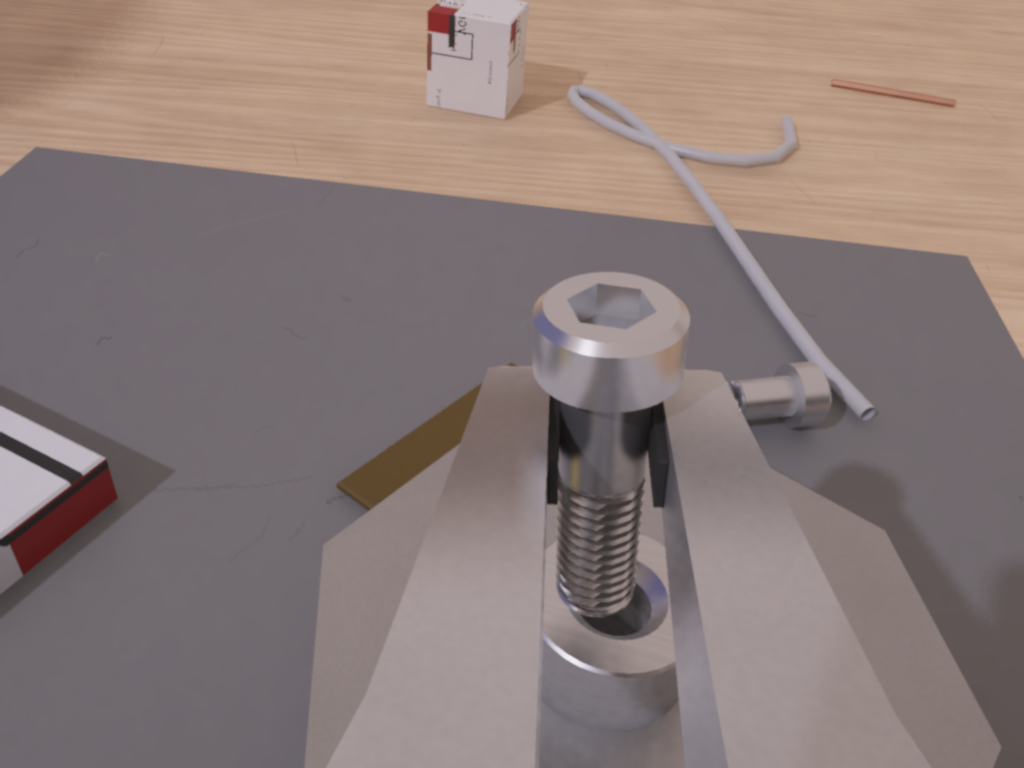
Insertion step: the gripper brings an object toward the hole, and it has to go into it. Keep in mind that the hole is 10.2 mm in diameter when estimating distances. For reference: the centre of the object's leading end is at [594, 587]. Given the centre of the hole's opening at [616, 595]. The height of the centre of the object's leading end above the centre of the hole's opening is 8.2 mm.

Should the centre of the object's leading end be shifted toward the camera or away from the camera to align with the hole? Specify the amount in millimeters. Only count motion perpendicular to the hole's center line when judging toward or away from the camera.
Away, 6 mm

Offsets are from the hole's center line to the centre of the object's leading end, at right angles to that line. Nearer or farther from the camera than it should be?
nearer

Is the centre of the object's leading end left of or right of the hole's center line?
Left

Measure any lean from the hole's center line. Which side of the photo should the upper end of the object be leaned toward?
The right.

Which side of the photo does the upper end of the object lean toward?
The left.

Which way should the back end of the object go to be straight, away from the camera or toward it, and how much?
Toward the camera, 2 degrees.

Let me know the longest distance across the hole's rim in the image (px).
76 px

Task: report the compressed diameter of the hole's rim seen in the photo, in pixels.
60 px

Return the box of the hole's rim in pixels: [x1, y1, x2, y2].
[579, 565, 653, 627]

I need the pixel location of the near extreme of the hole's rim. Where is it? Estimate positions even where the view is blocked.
[610, 625]

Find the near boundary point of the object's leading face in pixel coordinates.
[587, 617]

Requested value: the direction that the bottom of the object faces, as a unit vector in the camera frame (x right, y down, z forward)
[0.01, 0.81, 0.59]

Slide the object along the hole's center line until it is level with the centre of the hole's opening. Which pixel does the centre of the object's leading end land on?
[586, 627]

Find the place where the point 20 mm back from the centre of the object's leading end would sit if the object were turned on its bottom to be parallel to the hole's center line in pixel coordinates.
[618, 475]
